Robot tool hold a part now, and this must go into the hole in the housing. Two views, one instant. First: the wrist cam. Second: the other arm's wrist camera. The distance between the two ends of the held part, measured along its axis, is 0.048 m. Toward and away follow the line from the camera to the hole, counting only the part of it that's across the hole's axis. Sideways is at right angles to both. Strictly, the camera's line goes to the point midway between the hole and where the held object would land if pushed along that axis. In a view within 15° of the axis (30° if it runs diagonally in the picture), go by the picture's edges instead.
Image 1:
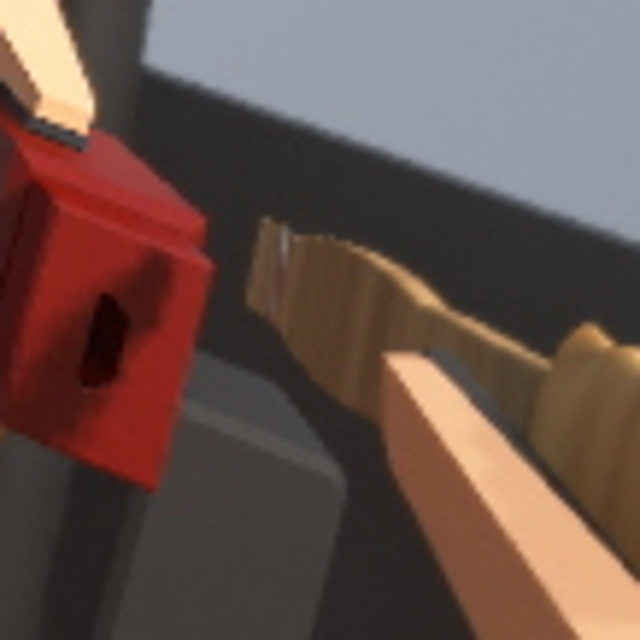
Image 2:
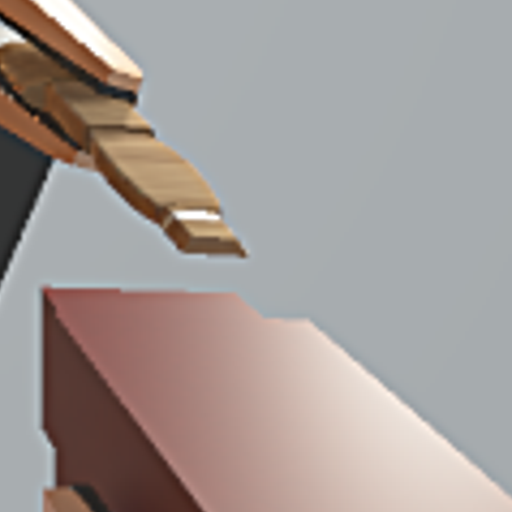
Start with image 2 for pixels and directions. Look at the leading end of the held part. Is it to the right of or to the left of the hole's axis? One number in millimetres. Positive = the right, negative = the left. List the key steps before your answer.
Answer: Tip at x=214, y=246, hole at x=135, y=357
Gap along the axis ≈ 8.3 mm
Pushed straight in, it lands at x=267, y=293
Its miss has a component of 140.1 px to the right
Scale that way ≈ 12.64 px/mm
Offset = 140.1 / 12.64 = 11.1 mm
Final answer: +11.1

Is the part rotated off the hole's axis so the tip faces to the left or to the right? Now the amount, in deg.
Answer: Left, 4°

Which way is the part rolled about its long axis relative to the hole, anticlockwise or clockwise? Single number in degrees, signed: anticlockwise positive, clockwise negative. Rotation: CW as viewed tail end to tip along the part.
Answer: +1

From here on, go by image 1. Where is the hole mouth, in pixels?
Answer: x=105, y=345

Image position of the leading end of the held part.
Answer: x=265, y=263

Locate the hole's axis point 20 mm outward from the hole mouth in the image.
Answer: x=198, y=470

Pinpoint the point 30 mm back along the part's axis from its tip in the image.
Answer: x=525, y=438

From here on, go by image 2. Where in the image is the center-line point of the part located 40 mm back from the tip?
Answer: x=61, y=78

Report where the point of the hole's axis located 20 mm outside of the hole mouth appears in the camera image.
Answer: x=43, y=245

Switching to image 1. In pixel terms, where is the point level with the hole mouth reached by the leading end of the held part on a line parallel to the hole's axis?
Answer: x=223, y=226
